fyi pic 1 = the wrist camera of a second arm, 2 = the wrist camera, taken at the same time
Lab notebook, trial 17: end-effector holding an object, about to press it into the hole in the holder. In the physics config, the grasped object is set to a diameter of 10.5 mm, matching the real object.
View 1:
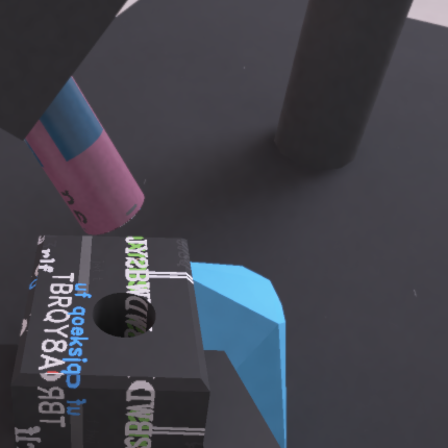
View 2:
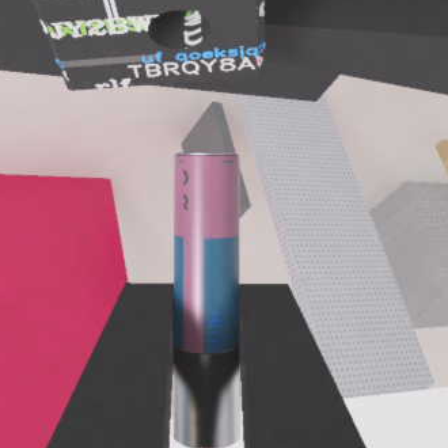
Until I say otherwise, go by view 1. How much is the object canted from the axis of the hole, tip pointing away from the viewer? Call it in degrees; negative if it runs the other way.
-4.2
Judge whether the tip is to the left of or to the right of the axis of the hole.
Left
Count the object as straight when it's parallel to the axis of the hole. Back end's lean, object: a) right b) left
b
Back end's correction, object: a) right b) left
a
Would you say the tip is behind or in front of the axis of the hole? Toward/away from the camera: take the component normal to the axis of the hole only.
In front
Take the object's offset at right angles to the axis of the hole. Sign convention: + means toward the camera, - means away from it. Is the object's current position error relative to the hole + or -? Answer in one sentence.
The error is +.
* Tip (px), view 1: (114, 213)
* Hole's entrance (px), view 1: (124, 314)
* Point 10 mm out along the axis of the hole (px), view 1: (125, 269)
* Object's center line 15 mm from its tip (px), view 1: (63, 133)
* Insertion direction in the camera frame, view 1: [0.00, 0.87, 0.50]
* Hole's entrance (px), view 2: (179, 30)
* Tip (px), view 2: (206, 152)
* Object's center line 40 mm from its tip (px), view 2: (206, 411)
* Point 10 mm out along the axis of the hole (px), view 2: (180, 76)
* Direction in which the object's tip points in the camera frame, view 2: [0.00, -0.99, 0.10]
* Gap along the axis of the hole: 23.9 mm
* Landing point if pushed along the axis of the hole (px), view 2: (201, 35)
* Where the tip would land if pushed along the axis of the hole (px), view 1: (112, 329)
